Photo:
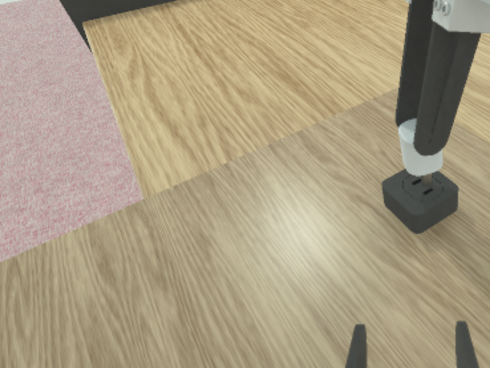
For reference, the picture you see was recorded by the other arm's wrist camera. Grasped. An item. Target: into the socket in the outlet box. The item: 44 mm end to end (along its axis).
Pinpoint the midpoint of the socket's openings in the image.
(422, 186)
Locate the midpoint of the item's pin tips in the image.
(424, 179)
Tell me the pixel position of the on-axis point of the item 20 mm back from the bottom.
(422, 158)
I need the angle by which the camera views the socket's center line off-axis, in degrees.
46 deg
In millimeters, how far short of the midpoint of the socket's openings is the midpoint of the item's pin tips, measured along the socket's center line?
4.5 mm
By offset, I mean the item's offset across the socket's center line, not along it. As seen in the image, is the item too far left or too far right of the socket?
Too far right
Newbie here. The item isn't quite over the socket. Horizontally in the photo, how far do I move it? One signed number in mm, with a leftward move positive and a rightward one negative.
+1.7 mm
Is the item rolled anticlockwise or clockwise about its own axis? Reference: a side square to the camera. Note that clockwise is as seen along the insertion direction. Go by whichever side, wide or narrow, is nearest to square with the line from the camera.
Anticlockwise
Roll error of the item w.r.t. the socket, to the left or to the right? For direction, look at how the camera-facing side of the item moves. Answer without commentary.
Left
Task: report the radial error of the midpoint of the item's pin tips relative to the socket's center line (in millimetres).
2.6 mm
